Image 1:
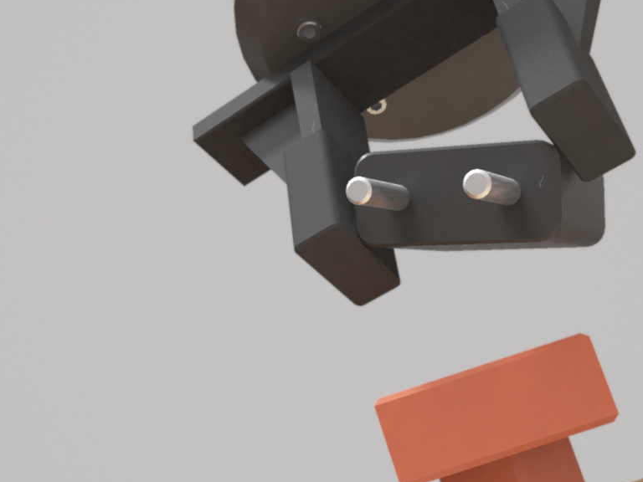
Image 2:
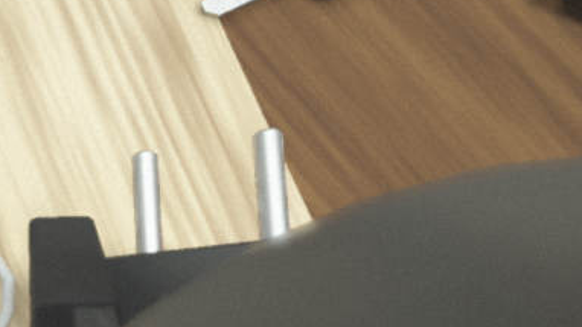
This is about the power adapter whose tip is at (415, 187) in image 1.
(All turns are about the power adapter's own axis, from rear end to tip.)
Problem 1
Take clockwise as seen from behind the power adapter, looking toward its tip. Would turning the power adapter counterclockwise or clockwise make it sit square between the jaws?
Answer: Clockwise
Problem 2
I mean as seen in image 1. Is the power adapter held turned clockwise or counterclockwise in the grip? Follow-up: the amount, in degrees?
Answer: Clockwise, 26 deg
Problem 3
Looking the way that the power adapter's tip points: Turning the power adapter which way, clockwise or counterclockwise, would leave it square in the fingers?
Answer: Clockwise
